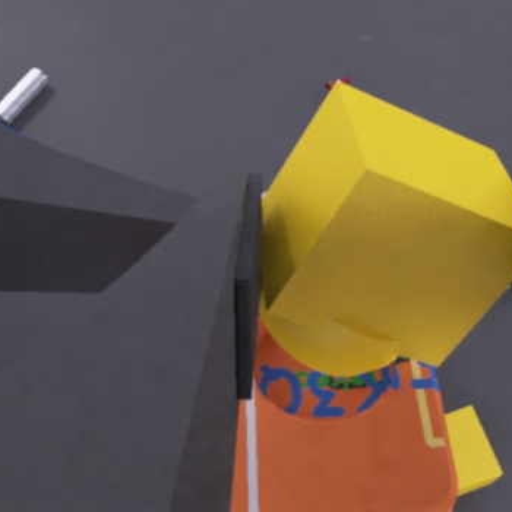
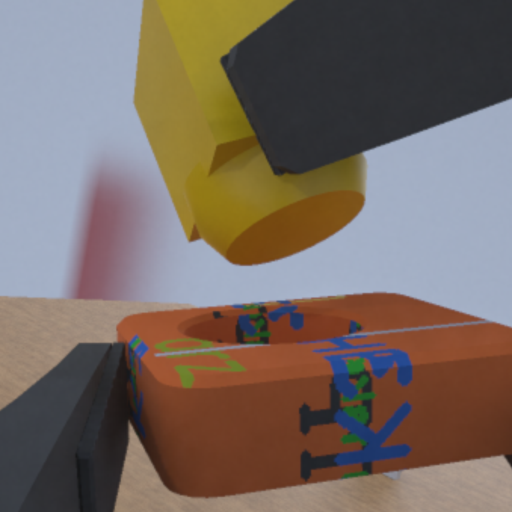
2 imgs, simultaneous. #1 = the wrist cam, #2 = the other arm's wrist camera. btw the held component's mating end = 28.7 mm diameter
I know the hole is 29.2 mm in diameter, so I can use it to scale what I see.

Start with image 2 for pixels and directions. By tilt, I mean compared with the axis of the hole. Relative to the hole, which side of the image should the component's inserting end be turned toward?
Left

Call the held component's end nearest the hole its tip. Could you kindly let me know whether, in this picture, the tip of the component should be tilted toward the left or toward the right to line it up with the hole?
The tip should be tilted toward the left.

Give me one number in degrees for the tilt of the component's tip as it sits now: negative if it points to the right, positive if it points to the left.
-21°

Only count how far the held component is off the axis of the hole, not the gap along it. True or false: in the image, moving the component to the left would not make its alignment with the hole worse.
True

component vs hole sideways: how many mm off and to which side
4 mm, right

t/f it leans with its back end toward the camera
false

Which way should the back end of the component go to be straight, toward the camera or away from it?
Toward the camera, by 25°.

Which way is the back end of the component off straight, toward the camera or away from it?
Away from the camera, by 25°.
